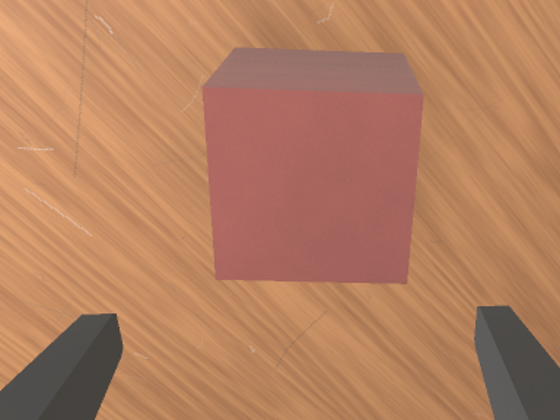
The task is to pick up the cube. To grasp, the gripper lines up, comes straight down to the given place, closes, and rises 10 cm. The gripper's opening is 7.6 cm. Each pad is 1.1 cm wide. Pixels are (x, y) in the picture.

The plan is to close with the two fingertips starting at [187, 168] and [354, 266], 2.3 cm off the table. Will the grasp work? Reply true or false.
false
